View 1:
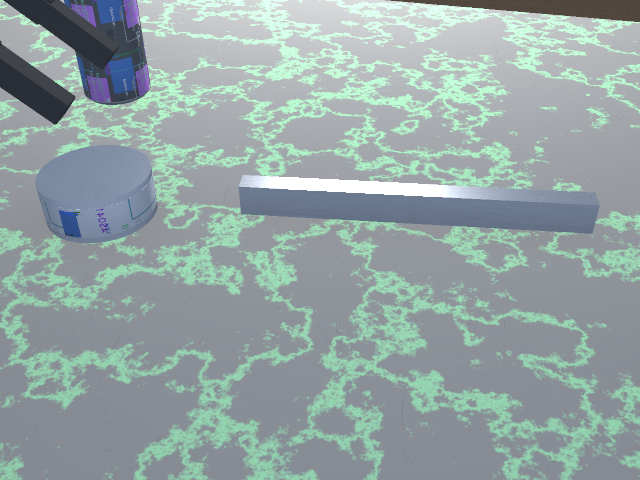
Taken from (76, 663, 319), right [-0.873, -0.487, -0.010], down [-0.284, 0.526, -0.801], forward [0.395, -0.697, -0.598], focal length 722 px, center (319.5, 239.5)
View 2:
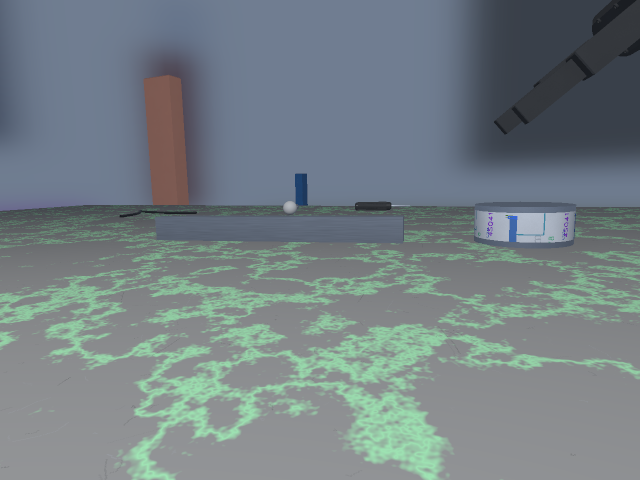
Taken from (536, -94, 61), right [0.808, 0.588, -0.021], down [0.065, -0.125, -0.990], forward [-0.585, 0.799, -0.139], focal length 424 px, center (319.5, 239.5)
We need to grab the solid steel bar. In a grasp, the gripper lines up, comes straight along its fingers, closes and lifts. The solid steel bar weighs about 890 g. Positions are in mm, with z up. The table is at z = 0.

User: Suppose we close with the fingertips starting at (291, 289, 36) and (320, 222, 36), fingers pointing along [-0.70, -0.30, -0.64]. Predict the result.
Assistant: The fingers miss it, and close on air.
